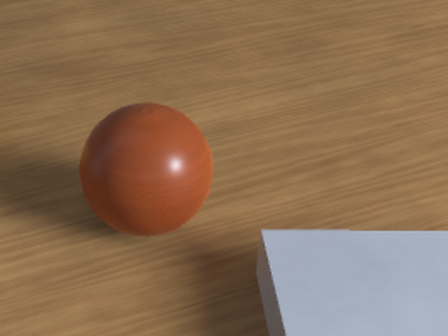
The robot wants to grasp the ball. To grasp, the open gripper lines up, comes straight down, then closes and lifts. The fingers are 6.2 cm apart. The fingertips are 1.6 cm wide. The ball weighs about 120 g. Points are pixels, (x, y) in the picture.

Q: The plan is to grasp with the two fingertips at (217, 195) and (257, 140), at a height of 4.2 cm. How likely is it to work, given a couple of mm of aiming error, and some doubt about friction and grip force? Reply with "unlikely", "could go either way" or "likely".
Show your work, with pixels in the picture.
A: Way in: clear.
Between the pads: nothing. They close 0.3 cm to the side of it.
Answer: unlikely
